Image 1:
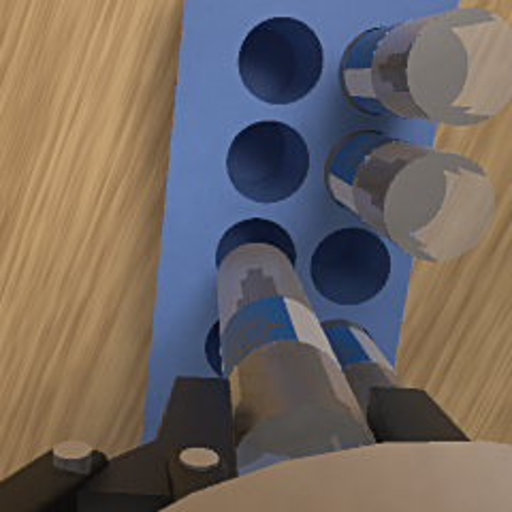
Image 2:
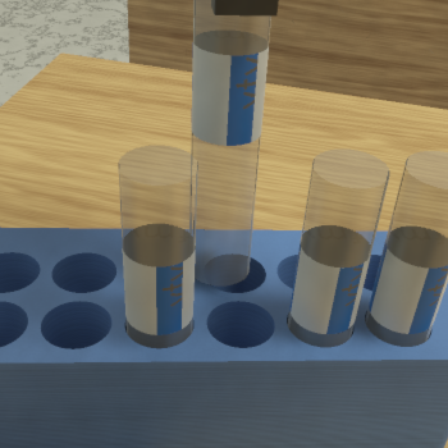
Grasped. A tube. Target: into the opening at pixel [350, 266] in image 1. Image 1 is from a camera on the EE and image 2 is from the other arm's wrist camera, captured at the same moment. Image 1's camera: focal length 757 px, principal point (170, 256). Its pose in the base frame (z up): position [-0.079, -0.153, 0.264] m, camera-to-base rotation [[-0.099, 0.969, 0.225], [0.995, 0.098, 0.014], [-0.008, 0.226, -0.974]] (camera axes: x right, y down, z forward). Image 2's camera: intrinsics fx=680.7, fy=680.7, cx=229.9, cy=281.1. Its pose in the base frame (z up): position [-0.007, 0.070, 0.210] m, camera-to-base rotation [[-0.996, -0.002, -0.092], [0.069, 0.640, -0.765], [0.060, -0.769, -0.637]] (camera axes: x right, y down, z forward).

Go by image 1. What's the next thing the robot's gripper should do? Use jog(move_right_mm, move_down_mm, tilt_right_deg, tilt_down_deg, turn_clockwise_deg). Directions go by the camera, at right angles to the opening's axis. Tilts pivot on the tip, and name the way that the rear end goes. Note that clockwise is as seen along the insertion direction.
jog(27.5, -3.4, 2, 0, 0)
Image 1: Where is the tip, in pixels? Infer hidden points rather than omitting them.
(255, 279)
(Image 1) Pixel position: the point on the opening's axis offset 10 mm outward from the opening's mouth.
(358, 275)
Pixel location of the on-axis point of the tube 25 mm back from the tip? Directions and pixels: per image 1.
(262, 305)
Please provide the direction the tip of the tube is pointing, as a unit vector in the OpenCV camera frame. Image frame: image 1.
[0.04, -0.23, 0.97]
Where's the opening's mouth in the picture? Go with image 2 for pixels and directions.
(240, 323)
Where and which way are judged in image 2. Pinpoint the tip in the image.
(218, 269)
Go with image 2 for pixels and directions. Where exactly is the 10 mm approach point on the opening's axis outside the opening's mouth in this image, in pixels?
(243, 301)
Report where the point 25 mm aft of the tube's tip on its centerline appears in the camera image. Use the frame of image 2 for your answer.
(222, 211)
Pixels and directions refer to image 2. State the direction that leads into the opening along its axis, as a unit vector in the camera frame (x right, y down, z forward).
[-0.06, 0.77, 0.64]
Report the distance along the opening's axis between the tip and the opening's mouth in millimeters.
2 mm
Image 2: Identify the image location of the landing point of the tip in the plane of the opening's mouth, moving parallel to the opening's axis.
(218, 273)
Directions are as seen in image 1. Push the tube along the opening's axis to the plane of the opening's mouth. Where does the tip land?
(254, 278)
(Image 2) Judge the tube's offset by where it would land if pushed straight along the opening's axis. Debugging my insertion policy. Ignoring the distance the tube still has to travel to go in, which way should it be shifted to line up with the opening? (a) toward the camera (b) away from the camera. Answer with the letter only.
a
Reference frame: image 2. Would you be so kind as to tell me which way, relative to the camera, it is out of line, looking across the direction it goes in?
Away from the camera
